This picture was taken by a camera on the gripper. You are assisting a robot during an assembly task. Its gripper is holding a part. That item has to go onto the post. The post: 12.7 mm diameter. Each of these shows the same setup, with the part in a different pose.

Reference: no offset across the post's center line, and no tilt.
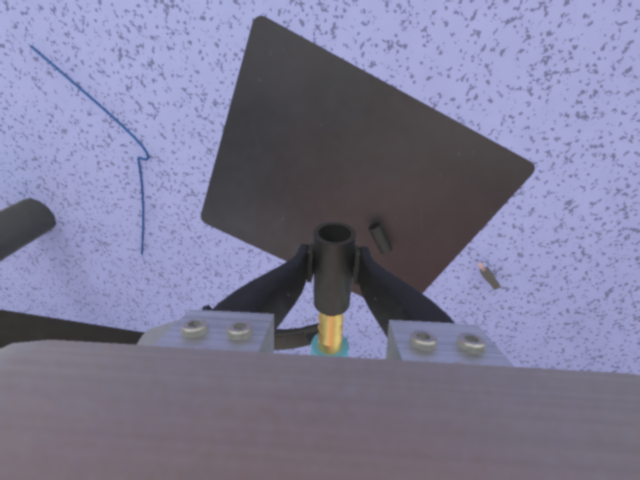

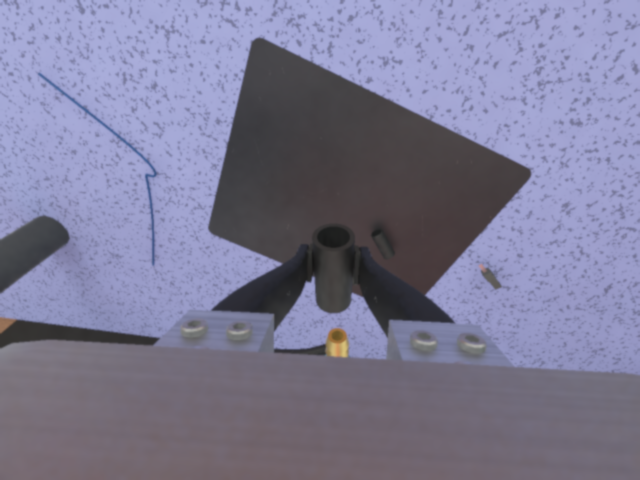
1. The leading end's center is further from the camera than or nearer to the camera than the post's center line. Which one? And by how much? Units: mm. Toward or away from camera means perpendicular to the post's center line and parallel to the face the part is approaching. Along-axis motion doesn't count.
further, 1 mm
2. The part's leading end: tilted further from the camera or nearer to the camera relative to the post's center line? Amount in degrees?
further, 5 degrees
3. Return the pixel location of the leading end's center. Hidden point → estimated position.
(333, 299)
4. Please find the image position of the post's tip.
(337, 335)

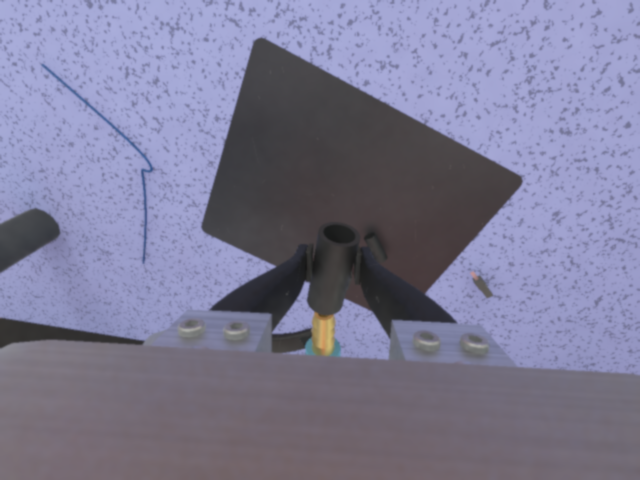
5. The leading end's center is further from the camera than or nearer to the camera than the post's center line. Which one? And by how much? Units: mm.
nearer, 7 mm
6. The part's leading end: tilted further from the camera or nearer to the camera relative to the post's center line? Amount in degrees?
further, 2 degrees
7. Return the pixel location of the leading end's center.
(324, 301)
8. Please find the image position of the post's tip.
(323, 313)

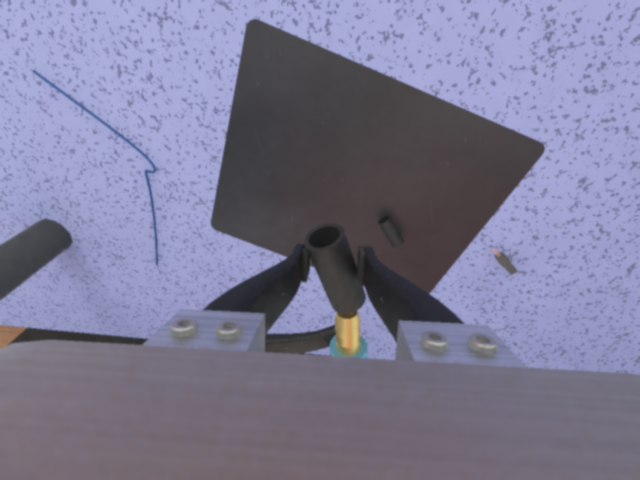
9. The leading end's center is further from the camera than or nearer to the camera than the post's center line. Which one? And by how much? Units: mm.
further, 2 mm
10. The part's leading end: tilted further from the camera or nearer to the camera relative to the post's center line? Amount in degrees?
further, 3 degrees
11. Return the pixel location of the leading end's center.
(348, 299)
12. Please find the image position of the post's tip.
(347, 311)

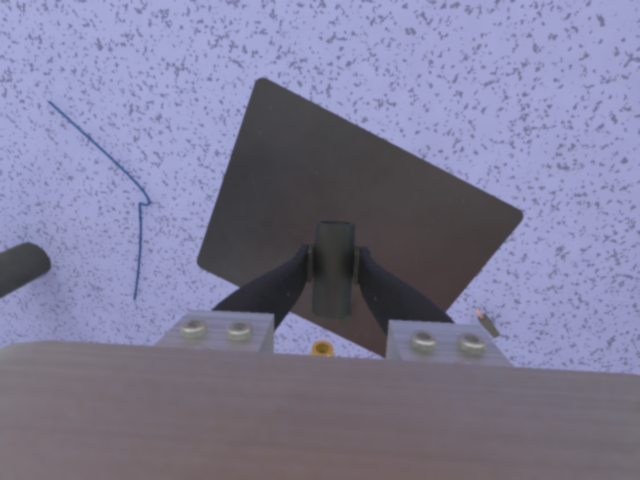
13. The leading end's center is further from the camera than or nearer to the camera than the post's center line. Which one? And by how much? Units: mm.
further, 1 mm
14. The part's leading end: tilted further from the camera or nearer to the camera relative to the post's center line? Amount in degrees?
nearer, 16 degrees
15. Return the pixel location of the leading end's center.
(331, 311)
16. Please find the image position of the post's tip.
(322, 348)

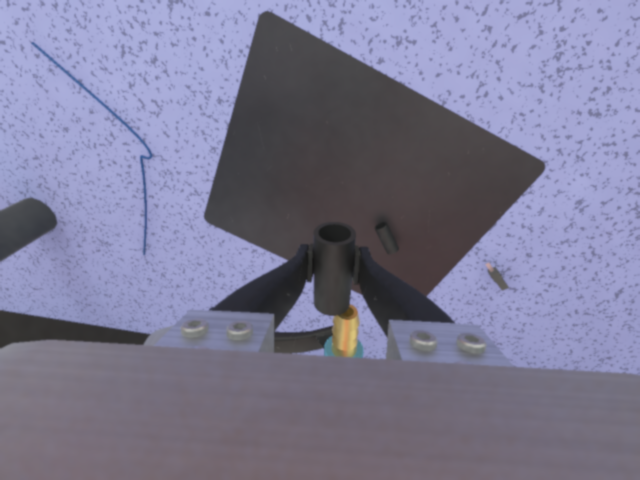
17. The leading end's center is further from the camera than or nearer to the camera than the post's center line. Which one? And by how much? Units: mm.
further, 4 mm
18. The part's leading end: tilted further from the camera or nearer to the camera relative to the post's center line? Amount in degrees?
0 degrees
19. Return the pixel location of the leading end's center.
(331, 302)
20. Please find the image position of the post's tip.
(347, 311)

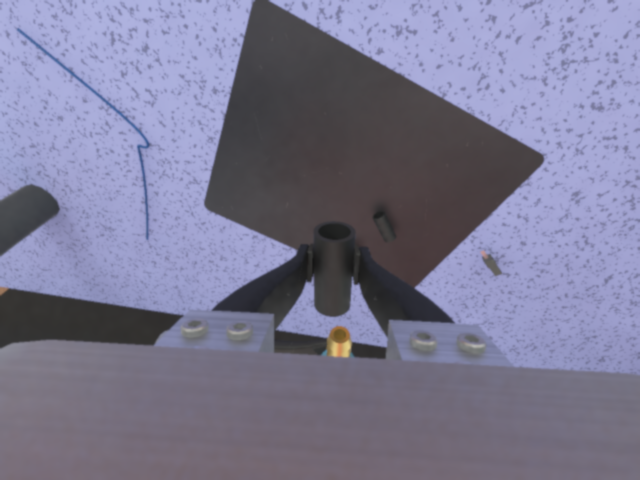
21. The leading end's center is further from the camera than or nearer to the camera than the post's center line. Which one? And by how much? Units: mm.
further, 3 mm
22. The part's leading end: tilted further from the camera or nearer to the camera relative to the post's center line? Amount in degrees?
nearer, 9 degrees
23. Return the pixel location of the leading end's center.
(332, 304)
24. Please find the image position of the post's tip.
(339, 334)

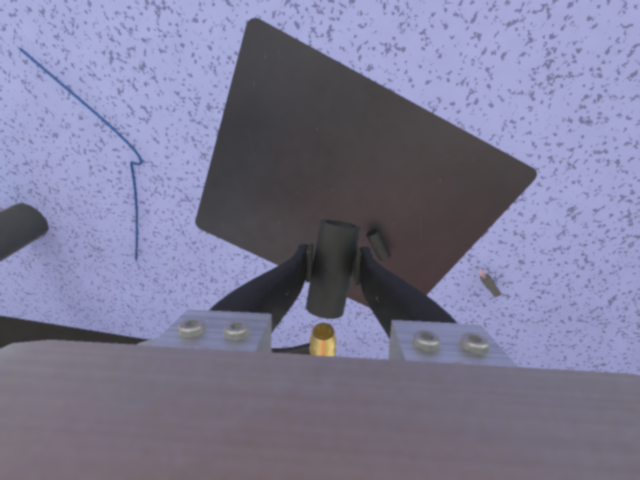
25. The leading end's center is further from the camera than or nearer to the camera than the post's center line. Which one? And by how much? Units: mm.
further, 4 mm
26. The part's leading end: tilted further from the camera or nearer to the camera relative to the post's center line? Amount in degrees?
nearer, 23 degrees
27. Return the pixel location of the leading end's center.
(324, 310)
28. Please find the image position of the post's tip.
(323, 331)
